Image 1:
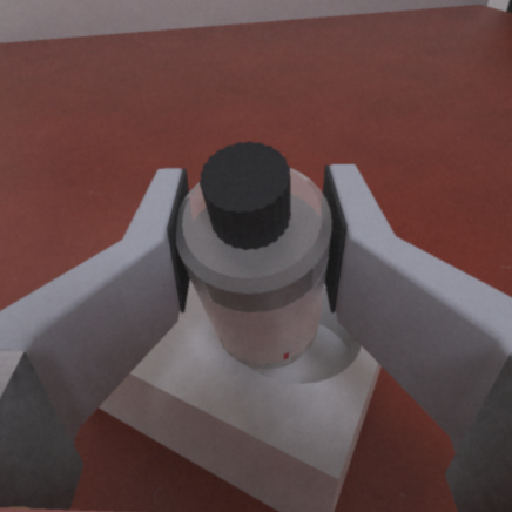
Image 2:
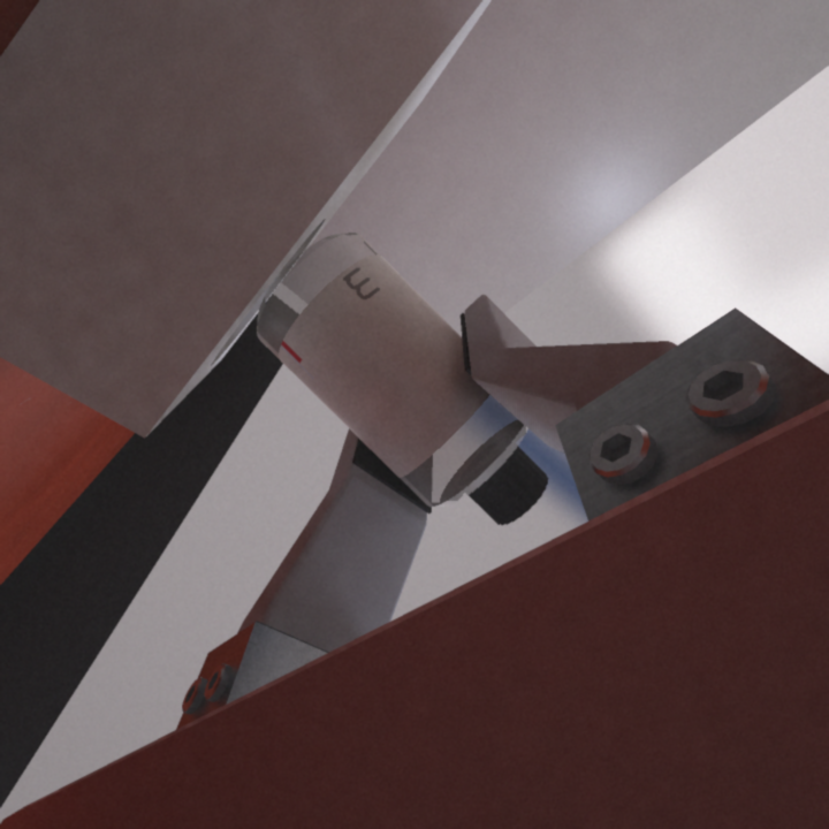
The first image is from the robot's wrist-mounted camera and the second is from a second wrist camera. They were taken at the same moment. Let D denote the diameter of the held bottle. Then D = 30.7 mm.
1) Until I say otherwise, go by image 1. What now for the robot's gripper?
Tilt the held bottle's rear end 2 degrees right and 21 degrees farther from the camera, pivoting on its leading end. Shift the held bottle 8.3 mm right. Then push it straight in.
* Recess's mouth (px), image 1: (293, 325)
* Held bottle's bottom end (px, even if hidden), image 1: (266, 318)
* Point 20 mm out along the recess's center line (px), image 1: (296, 277)
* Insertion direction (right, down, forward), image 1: [0.05, 0.80, 0.60]
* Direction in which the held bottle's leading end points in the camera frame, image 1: [0.14, 0.53, 0.84]
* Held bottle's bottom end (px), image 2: (306, 284)
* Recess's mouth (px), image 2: (268, 292)
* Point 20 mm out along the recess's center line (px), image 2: (340, 349)
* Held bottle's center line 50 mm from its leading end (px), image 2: (470, 448)
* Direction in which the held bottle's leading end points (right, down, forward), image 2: [-0.71, -0.71, -0.04]
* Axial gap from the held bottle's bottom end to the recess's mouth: 5.0 mm
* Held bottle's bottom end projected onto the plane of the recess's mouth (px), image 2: (286, 267)
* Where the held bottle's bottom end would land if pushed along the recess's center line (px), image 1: (265, 329)
